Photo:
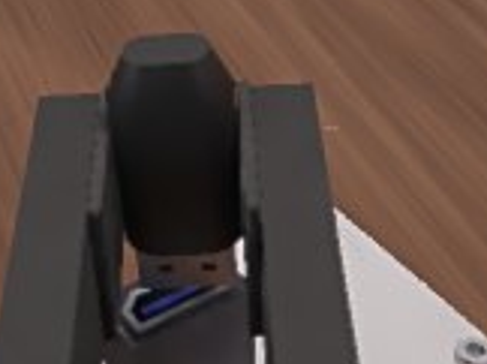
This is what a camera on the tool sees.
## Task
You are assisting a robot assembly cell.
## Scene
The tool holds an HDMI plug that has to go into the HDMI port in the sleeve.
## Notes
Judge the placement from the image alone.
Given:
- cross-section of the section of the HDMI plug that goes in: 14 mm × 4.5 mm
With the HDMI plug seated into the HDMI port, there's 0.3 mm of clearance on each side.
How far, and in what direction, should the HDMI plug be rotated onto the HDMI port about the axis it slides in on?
32.7 degrees counterclockwise
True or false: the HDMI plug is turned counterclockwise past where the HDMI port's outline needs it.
False
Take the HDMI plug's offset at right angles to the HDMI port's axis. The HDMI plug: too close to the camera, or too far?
Too far
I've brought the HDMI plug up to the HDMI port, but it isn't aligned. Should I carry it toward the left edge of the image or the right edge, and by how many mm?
The left edge, 2.2 mm
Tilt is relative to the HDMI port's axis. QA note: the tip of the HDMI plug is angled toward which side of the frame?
Right
